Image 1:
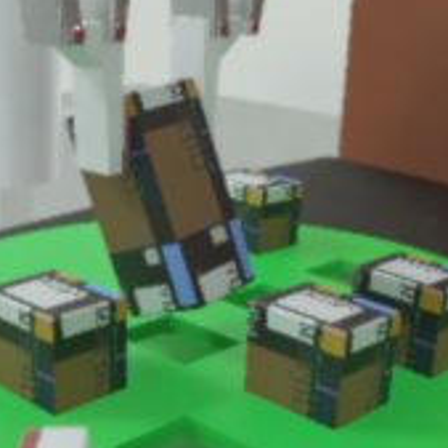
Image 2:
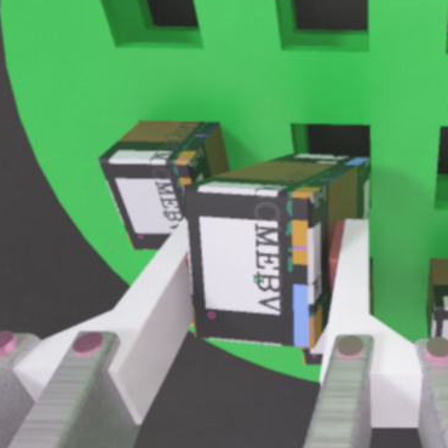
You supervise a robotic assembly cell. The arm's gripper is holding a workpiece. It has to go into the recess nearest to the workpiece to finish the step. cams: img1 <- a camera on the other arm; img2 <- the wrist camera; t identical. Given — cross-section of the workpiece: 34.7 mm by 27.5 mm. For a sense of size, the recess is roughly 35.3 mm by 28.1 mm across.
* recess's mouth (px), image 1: [177, 338]
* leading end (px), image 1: [192, 300]
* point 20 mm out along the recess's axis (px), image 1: [178, 282]
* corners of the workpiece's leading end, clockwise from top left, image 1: [133, 317], [186, 291], [253, 282], [199, 309]
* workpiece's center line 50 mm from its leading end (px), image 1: [145, 154]
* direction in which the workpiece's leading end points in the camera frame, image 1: [0.29, 0.90, 0.33]
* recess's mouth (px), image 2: [333, 168]
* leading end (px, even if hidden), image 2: [330, 205]
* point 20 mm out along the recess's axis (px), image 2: [326, 197]
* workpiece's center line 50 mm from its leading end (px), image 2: [280, 245]
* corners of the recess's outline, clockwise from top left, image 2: [289, 123], [370, 124], [371, 209], [300, 207]
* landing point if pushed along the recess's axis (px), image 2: [335, 183]
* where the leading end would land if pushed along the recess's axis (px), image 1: [190, 343]
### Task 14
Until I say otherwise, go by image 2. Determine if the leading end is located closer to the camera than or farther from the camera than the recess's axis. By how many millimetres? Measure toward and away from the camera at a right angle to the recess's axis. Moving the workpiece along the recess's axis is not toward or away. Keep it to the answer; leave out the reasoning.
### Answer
farther, 5.9 mm
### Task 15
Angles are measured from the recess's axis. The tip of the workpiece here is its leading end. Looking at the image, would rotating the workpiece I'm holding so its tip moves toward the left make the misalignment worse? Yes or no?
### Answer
No
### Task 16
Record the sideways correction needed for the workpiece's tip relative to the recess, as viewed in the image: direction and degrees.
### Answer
Left, 12°
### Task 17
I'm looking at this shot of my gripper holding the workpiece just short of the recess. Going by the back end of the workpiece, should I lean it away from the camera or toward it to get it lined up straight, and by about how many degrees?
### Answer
Away from the camera, 19°
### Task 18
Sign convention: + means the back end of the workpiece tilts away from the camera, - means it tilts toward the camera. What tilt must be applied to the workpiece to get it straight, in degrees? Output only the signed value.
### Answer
+19
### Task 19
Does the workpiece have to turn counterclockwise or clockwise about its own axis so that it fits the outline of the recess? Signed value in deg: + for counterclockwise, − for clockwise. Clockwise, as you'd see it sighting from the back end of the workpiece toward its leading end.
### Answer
0
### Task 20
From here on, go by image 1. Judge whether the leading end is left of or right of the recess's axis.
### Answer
right
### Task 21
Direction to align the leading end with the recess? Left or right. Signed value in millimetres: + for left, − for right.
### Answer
4.7
